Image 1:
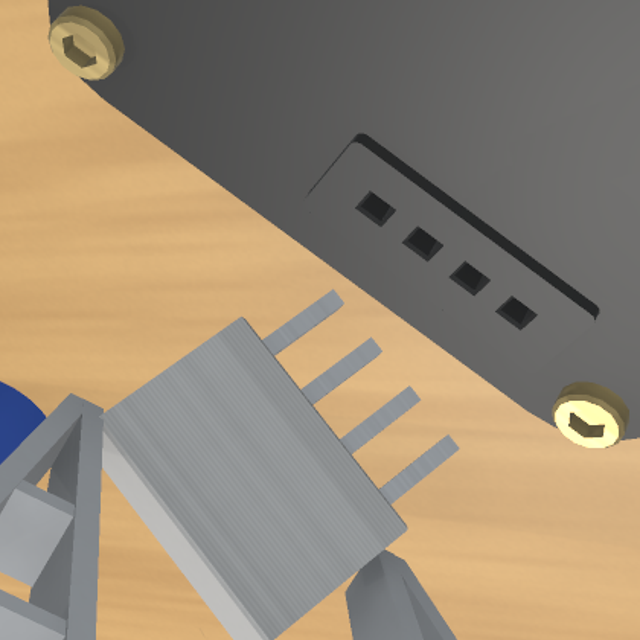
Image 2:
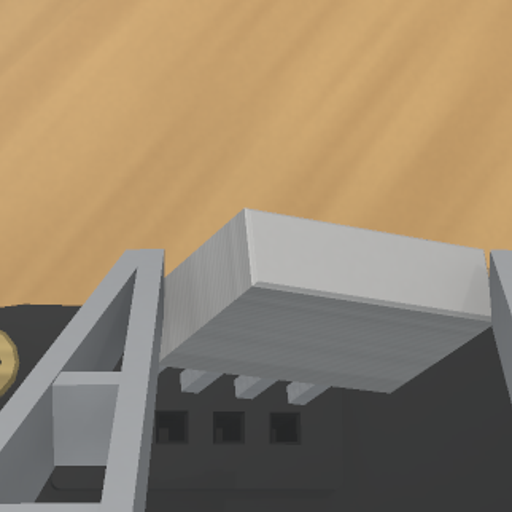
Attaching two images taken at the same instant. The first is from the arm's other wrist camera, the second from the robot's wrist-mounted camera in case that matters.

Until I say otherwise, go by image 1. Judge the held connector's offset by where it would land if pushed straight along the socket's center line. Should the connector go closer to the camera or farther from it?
Closer
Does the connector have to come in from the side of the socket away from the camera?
Yes
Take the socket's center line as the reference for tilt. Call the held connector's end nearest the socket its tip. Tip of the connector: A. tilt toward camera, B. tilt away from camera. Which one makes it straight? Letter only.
B
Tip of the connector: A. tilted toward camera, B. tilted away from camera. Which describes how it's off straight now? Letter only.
A
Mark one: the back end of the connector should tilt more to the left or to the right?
right
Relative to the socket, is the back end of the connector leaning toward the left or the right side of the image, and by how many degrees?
Toward the left side, 21 degrees
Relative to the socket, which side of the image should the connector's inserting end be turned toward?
Left
